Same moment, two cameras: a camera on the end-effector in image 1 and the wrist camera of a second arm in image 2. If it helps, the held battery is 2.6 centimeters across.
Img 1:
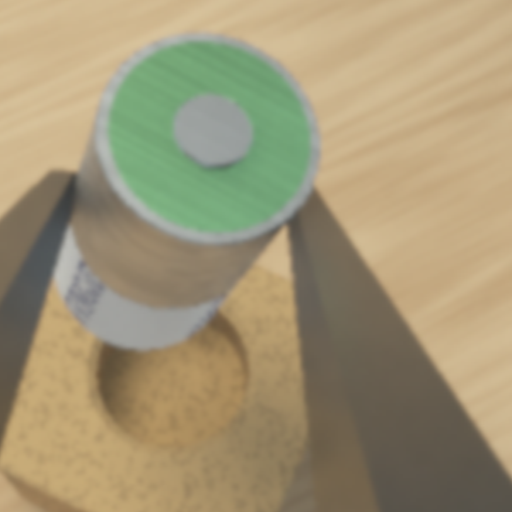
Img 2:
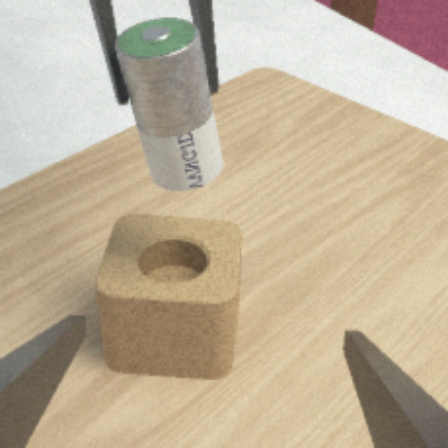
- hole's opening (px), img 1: [173, 368]
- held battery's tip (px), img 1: [141, 262]
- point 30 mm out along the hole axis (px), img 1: [173, 325]
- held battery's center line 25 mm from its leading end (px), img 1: [172, 206]
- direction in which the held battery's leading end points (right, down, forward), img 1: [-0.26, 0.40, 0.88]
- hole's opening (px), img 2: [172, 257]
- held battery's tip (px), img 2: [186, 168]
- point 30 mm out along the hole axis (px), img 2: [170, 195]
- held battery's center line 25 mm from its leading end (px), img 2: [172, 107]
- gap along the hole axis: 44.3 mm
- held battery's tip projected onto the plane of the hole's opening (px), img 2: [188, 264]
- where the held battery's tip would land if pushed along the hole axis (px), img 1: [147, 336]
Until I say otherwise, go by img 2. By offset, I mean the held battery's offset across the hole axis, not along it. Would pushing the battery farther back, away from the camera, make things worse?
No
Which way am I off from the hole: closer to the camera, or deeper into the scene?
Closer to the camera.
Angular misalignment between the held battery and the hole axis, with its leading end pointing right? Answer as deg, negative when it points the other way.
9.9
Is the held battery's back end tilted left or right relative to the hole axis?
left
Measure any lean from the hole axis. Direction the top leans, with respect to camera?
Toward the camera.
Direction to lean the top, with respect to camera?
Away from the camera.
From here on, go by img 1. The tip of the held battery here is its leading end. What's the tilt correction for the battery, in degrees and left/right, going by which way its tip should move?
10.3° right
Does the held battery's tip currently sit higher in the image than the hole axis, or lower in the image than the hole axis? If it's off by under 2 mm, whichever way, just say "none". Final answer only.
higher
